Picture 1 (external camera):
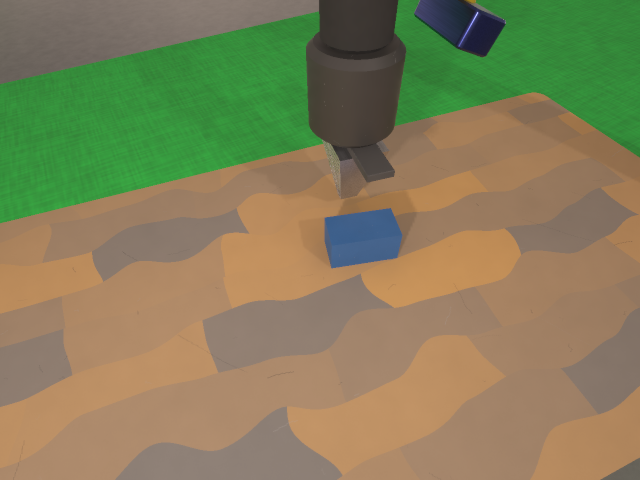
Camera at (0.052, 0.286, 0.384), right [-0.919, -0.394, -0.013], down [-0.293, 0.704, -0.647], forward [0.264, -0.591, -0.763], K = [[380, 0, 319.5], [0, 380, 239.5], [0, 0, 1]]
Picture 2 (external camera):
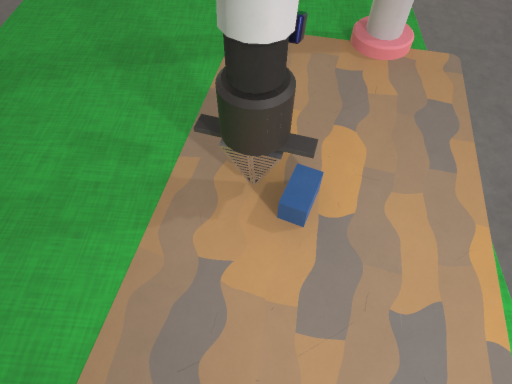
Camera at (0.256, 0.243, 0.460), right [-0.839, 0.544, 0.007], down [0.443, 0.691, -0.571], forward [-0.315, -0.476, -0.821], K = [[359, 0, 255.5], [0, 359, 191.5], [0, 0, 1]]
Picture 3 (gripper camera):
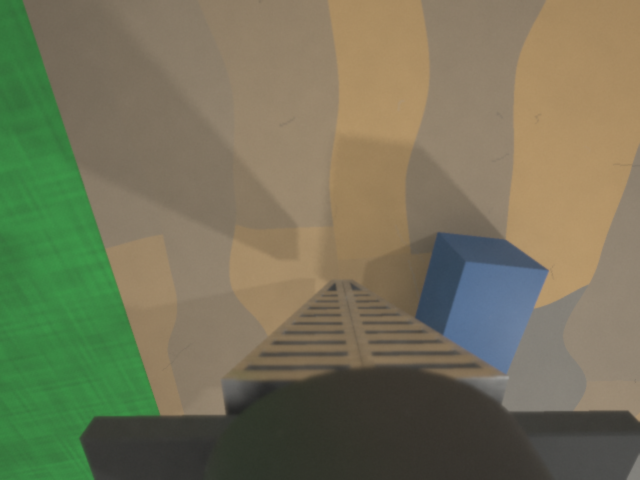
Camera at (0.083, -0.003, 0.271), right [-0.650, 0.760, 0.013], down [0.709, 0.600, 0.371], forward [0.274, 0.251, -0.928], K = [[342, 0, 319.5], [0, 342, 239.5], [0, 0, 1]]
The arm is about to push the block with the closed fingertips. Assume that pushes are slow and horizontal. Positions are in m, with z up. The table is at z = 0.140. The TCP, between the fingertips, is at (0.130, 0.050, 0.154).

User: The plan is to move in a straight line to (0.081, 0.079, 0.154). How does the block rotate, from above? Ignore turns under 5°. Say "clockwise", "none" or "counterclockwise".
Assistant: clockwise

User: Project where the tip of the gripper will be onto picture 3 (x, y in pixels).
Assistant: (485, 252)

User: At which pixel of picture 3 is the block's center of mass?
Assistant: (467, 310)
